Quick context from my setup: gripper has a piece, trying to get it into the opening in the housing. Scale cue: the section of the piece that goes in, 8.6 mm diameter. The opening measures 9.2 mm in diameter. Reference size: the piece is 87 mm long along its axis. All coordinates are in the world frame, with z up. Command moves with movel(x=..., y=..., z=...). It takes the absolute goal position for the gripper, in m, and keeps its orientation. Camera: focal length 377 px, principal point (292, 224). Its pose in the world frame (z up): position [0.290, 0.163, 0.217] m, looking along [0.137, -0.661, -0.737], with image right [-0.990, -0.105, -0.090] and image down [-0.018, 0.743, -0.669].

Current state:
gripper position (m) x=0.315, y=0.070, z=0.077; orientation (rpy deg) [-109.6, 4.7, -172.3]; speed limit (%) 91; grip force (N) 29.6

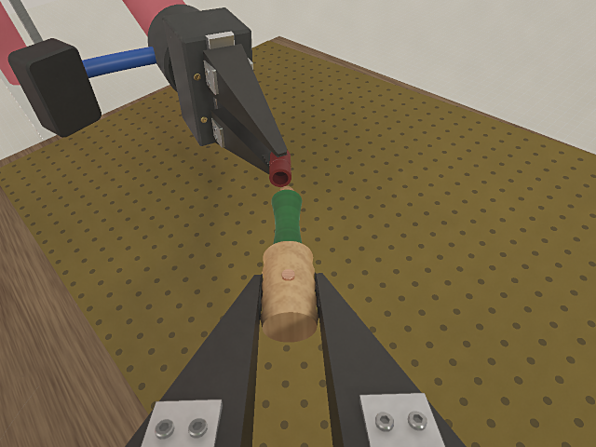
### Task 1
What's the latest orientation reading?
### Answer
[-109.6, 4.7, -172.3]

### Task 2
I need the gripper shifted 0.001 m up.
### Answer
movel(x=0.315, y=0.070, z=0.078)
